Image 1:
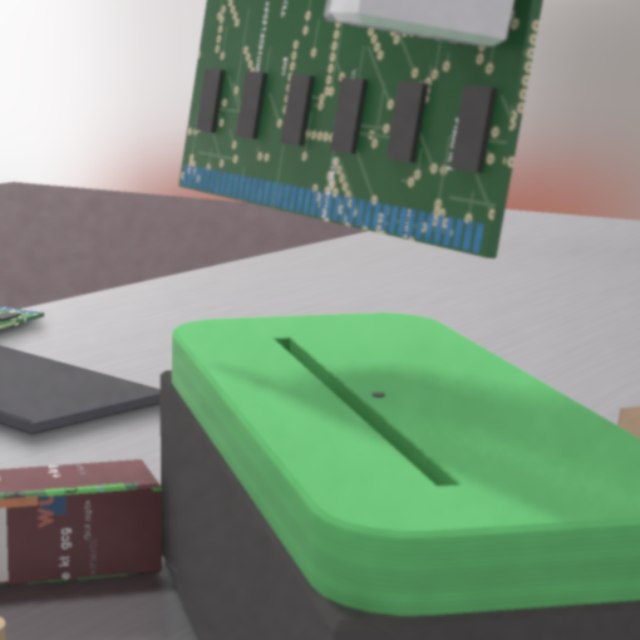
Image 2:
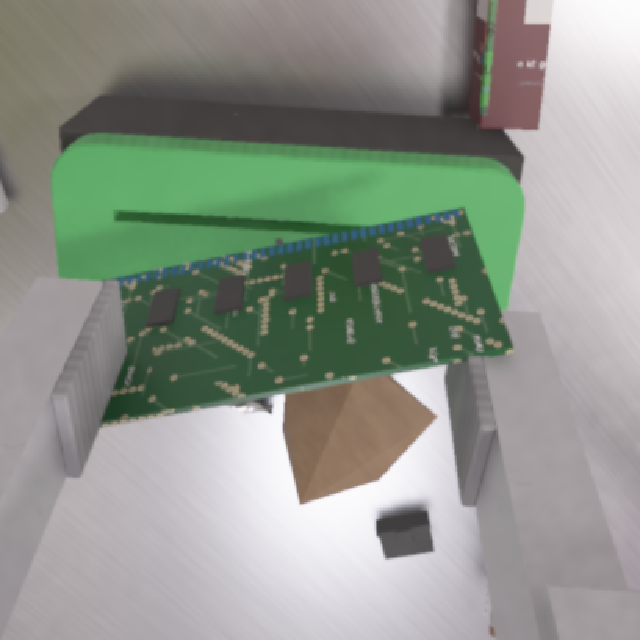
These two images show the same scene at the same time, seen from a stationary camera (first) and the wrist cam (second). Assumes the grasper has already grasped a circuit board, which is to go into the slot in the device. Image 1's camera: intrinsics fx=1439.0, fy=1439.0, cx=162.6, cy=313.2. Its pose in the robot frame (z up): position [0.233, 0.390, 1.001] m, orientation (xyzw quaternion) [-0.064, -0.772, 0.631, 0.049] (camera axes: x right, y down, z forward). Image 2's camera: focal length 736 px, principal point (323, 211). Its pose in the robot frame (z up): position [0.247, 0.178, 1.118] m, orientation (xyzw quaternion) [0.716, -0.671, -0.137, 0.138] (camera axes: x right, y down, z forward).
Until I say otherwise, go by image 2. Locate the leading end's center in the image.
(272, 248)
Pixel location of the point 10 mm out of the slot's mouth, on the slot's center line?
(277, 242)
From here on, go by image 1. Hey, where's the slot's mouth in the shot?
(349, 397)
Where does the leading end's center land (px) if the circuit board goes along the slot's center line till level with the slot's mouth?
(306, 399)
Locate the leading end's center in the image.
(309, 216)
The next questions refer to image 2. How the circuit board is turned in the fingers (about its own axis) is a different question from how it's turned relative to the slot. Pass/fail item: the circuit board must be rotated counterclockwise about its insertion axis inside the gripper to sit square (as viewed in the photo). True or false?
False
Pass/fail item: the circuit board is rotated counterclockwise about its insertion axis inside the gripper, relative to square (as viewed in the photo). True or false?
True
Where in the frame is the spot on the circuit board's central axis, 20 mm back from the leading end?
(269, 306)
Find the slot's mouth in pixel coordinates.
(280, 225)
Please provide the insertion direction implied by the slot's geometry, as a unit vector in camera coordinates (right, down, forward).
[0.01, -0.38, 0.92]
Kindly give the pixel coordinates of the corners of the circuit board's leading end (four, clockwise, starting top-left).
(97, 280), (454, 208), (455, 214), (100, 286)
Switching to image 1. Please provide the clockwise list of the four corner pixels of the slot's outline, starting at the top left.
(274, 338), (290, 338), (459, 482), (436, 484)
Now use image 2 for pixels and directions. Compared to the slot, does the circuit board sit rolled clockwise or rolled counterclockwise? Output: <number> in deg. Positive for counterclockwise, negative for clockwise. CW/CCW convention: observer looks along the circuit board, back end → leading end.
16
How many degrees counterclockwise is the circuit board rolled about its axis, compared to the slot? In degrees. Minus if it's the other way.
16
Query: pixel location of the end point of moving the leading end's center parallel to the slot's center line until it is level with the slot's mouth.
(281, 201)
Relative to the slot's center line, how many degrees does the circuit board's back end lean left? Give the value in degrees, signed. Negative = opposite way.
-4
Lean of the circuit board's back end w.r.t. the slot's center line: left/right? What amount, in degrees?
4 degrees right
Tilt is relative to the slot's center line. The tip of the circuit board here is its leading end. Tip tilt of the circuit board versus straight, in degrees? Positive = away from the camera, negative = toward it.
-9°
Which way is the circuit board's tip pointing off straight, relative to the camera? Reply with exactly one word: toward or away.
toward
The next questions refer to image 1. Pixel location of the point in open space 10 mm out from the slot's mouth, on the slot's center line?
(351, 332)
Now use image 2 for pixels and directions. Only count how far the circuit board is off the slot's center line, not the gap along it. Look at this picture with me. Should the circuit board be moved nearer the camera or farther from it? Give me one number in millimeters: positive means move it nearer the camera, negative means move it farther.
-6.7 mm
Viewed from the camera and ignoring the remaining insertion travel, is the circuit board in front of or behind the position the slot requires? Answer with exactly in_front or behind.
in_front
